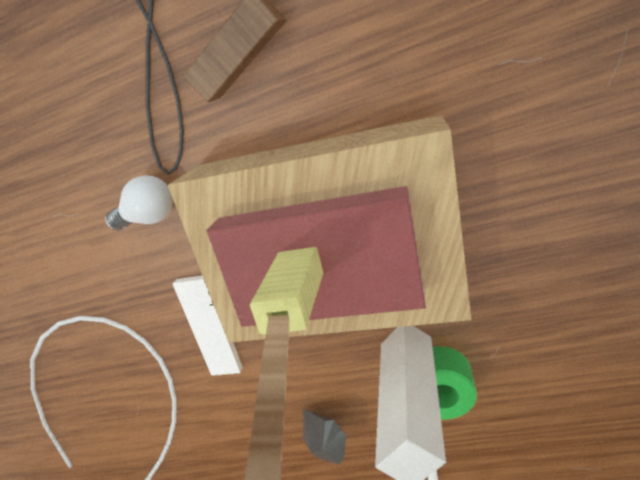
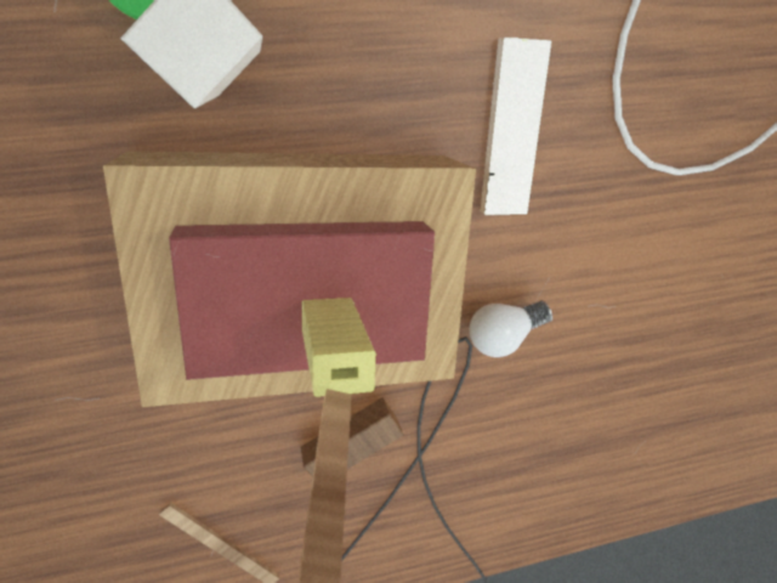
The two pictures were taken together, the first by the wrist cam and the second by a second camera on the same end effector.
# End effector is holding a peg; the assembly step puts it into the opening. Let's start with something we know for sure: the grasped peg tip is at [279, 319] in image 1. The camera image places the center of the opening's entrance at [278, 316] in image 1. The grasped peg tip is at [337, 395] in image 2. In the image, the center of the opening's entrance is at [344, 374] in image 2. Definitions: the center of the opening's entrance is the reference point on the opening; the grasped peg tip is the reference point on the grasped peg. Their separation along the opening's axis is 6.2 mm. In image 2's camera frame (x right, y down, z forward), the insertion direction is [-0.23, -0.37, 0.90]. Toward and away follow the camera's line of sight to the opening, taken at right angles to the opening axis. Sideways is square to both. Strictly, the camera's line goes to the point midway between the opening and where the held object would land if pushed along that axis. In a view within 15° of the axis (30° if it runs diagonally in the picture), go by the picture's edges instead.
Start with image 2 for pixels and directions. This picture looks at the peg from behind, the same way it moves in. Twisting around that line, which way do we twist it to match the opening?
Counterclockwise.
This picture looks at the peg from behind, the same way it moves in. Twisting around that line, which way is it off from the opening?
Clockwise.
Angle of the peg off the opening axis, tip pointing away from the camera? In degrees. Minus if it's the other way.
2.4
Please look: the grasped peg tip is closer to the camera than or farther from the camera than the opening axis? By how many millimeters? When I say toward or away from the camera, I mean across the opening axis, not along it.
farther, 2.2 mm
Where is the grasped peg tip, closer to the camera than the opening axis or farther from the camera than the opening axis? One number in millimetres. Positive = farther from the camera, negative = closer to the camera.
2.2
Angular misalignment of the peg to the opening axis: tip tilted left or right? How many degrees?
right, 11.2 deg
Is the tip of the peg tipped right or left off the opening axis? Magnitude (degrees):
right, 11.2 deg
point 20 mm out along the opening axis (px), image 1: [262, 353]
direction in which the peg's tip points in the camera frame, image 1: [-0.03, -0.38, 0.92]
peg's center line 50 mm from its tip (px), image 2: [322, 543]
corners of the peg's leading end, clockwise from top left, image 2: [326, 388], [351, 393], [349, 402], [324, 396]
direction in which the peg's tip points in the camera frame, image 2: [-0.03, -0.38, 0.92]
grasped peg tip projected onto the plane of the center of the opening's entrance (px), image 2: [334, 383]
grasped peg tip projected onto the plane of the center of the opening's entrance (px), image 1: [283, 308]
